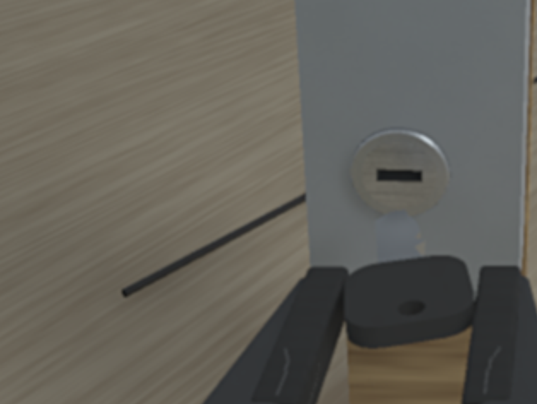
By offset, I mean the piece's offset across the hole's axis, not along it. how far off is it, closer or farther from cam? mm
farther, 2.2 mm
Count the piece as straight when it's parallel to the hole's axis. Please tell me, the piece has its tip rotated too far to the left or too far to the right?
Too far to the left.
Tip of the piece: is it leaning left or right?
Left.
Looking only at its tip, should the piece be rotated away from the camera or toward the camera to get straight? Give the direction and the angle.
Toward the camera, 13°
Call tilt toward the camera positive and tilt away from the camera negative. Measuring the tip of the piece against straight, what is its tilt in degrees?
-13°
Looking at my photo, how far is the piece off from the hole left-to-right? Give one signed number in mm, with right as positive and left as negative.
+2.1 mm
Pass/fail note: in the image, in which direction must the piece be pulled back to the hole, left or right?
Left
